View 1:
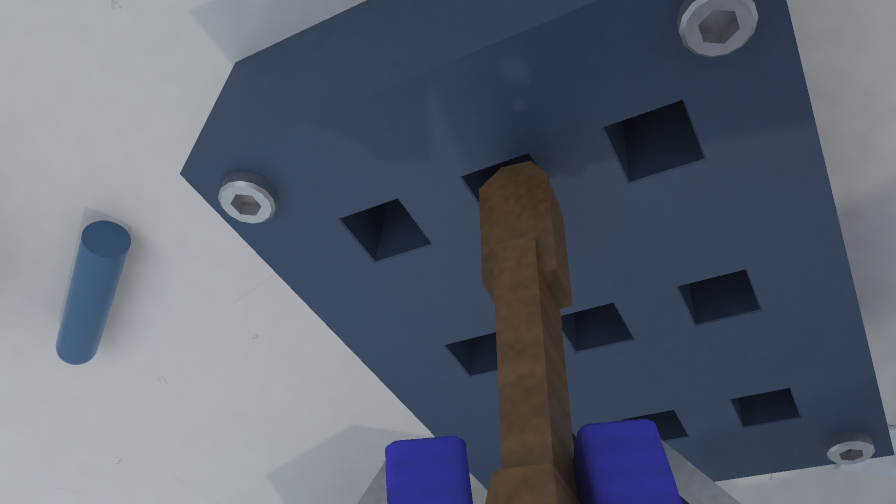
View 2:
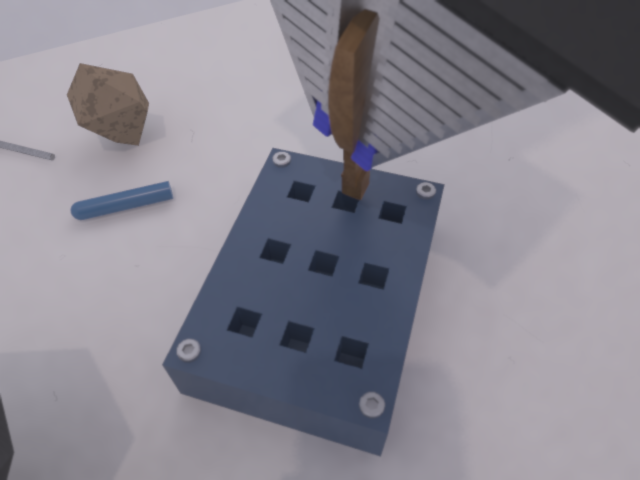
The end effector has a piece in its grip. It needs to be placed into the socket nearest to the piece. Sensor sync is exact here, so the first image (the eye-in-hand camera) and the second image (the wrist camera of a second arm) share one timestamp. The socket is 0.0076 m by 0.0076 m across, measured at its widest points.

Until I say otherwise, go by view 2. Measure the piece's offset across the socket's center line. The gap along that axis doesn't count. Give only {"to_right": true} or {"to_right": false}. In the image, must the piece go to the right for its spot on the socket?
{"to_right": false}
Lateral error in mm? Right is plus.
3.0 mm
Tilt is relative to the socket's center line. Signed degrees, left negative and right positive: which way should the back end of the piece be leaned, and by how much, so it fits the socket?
+2°
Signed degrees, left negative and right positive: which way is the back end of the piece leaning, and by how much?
-2°
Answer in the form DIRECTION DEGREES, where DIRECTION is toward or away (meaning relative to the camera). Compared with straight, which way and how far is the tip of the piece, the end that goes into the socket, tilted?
away 10
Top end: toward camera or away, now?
toward
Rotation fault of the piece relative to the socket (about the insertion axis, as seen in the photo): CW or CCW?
CW
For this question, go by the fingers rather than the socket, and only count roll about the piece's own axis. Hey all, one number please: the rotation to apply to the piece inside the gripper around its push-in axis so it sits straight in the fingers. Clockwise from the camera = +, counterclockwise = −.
20°
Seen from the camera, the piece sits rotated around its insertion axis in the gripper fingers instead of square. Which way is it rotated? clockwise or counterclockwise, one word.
counterclockwise
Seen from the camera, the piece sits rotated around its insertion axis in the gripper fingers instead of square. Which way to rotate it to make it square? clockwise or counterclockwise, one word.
clockwise
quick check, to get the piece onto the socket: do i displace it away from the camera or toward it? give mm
toward the camera, 2.2 mm
